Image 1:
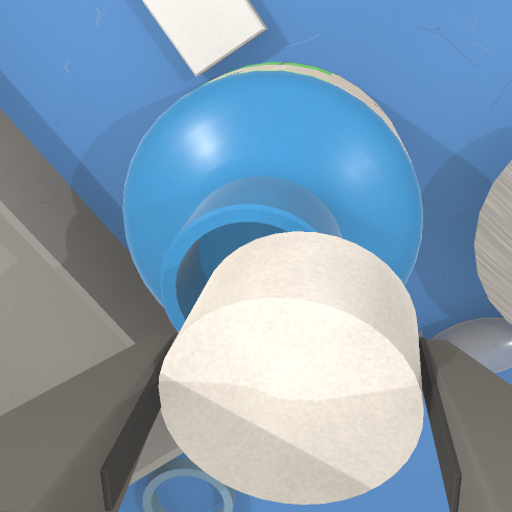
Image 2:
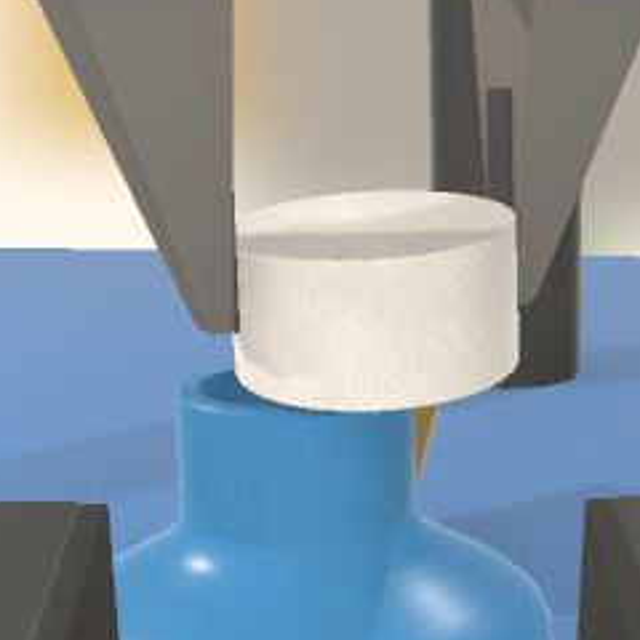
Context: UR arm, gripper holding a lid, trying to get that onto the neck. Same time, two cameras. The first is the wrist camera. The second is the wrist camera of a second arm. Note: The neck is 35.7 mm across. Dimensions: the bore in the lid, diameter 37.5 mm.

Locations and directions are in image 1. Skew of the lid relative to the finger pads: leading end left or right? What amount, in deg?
Right, 4.5°
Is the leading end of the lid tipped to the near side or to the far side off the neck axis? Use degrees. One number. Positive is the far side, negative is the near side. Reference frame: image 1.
-6.0
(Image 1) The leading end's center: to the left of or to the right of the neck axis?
Right
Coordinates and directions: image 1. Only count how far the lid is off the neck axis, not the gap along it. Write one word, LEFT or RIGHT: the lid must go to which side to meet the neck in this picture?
LEFT
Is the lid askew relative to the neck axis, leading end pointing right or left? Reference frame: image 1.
Right
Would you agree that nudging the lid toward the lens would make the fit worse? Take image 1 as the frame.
No
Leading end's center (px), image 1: (307, 328)
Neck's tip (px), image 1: (251, 292)
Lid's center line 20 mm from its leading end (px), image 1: (290, 405)
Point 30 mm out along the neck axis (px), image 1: (219, 392)
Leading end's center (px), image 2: (377, 362)
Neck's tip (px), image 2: (294, 383)
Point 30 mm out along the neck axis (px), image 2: (288, 182)
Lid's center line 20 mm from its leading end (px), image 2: (369, 230)
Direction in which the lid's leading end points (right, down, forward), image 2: [0.06, 0.95, 0.31]
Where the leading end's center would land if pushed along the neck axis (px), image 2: (377, 383)
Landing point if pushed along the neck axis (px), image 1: (308, 319)
